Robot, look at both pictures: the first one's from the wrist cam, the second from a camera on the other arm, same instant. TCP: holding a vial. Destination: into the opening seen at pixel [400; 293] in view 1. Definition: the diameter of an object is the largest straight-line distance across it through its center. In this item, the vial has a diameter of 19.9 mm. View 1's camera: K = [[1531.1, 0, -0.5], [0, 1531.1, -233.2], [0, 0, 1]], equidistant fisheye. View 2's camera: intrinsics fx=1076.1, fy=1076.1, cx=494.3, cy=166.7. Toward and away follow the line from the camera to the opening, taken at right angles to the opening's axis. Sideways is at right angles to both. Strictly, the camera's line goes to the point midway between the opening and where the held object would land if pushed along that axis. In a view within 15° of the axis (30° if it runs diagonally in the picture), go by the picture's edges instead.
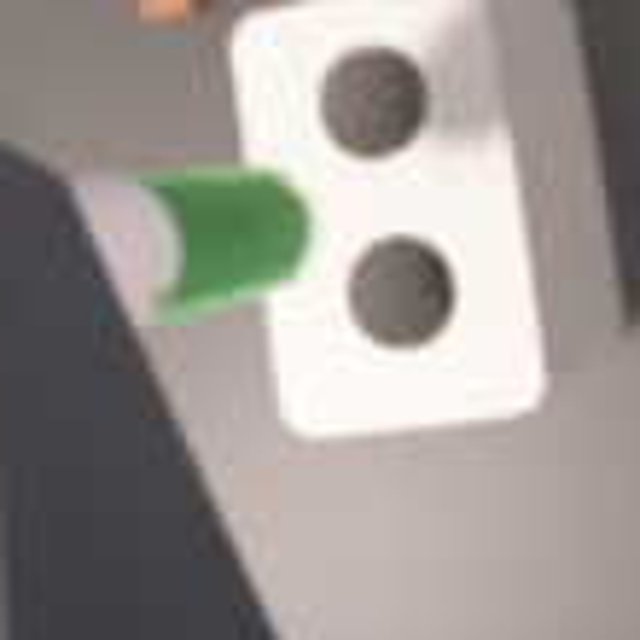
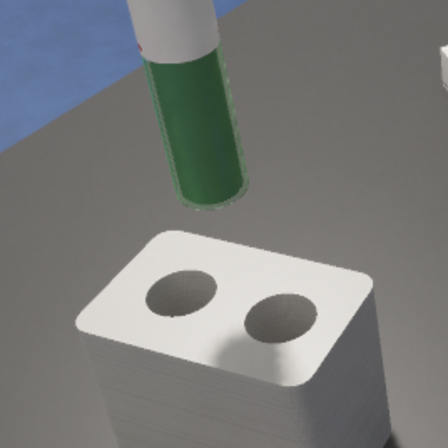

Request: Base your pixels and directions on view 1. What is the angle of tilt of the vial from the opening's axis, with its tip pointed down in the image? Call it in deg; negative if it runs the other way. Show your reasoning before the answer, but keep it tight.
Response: Tip at [265, 228]
30 mm back along its center line: [171, 243]
If it were straight, that would be at [171, 243]
The difference has a component of 0.0 px up in the image
At about 7.25 px/mm, that's 0.0 / 7.25 = 0.0 mm
Its tail end leans asin(0.0 / 30) = 0° that way
So: 0

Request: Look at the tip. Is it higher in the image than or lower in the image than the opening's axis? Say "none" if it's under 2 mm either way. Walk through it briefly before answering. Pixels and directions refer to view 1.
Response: Tip at [265, 228], opening at [400, 293]
Gap along the axis ≈ 37.4 mm
Pushed straight in, it lands at [356, 212]
Its miss has a component of 89.6 px up in the image
Scale that way ≈ 5.68 px/mm
Offset = 89.6 / 5.68 = 15.8 mm
So: Higher

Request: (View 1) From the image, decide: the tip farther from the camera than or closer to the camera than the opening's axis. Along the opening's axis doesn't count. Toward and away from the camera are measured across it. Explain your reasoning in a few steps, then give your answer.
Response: View 1: tip at [265, 228], opening at [400, 293]
View 2: tip at [213, 190], opening at [181, 292]
Let g be the gap along the axis, d the offset away from view 1's camera, and s the offset downward in view 1
s ≈ -15.8 mm
In view 1 it looks 16.5 mm out along the axis: 0.36 g + 0.93 d + 0.08 s = 16.5
In view 2 it looks 25.1 mm out along the axis: 0.77 g + 0.5 d + 0.39 s = 25.1
Solving: g = 37.7 mm, d = 4.5 mm
So: Farther
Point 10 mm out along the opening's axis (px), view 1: [380, 300]
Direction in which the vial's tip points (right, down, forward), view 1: [0.57, 0.19, 0.80]
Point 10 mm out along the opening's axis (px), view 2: [174, 267]
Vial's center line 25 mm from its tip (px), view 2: [196, 115]
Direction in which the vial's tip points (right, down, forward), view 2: [0.03, 0.81, 0.58]
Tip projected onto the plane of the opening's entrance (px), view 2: [236, 290]

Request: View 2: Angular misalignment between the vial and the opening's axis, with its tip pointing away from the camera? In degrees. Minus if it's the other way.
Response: 0
